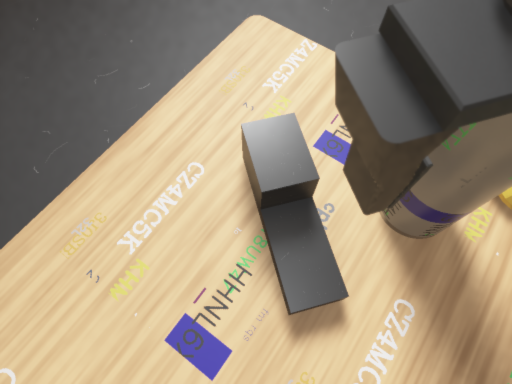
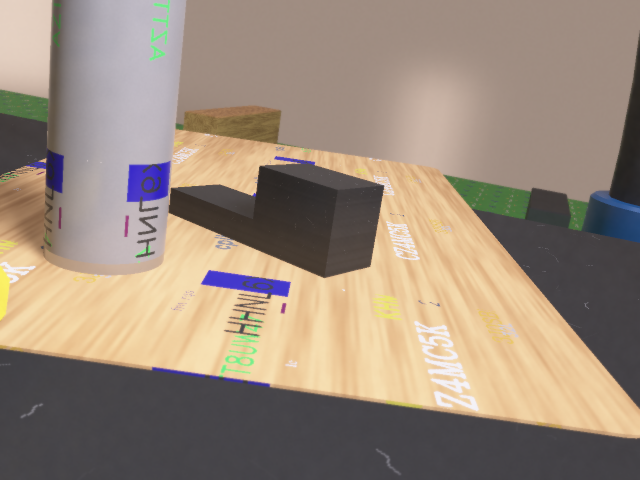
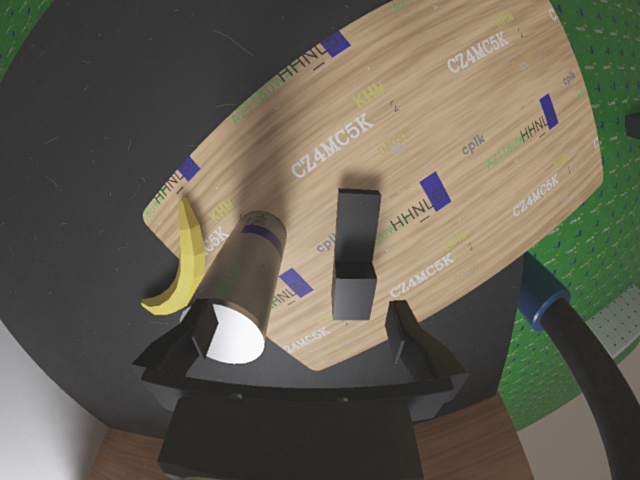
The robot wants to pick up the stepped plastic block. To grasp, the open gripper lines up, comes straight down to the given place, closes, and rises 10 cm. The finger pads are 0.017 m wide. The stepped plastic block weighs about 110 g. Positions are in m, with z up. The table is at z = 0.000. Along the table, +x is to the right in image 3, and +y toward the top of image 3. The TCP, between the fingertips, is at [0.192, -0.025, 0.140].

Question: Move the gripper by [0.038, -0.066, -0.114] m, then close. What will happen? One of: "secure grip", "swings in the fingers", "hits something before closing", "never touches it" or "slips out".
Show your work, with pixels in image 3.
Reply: Open fingertips: [304, 283] and [391, 282]
Their height above the table: 0.027 m
Way in: clear.
The fingers overlap it by 0.017 m from their tips.
Width at the pads: 0.038 m
Once gripped, the pads press on it head-on.
Weight: about 110 g
Center of mass: [353, 269], 0.010 m horizontally from the middle of where it's gripped
The pads can hold that.
Answer: secure grip

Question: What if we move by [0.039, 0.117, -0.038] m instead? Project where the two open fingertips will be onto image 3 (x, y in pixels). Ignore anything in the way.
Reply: [289, 59] and [460, 73]

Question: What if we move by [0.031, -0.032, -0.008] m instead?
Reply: [281, 344] and [423, 339]

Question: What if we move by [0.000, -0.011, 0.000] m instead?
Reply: [220, 326] and [383, 328]

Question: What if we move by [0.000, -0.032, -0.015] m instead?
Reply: [234, 333] and [373, 334]
